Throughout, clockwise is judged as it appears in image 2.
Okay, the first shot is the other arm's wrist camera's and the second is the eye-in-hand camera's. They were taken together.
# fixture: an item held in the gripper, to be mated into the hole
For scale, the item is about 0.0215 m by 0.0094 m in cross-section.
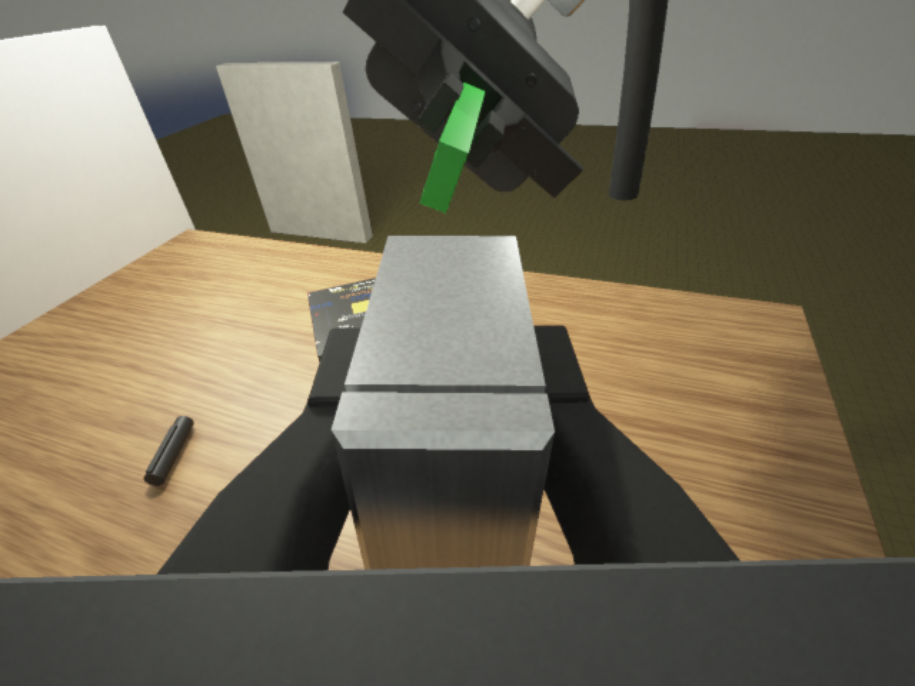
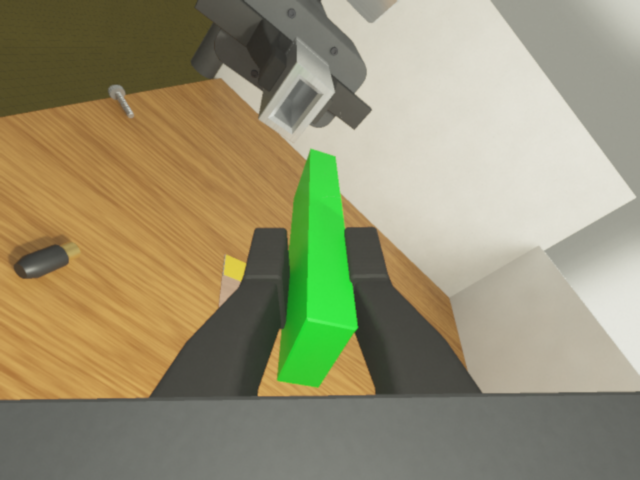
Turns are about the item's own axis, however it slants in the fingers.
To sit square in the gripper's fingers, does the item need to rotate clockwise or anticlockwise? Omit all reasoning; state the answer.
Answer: Anticlockwise
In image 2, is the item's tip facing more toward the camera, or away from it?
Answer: Away
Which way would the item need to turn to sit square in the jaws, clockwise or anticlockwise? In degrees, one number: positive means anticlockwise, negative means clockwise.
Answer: 19
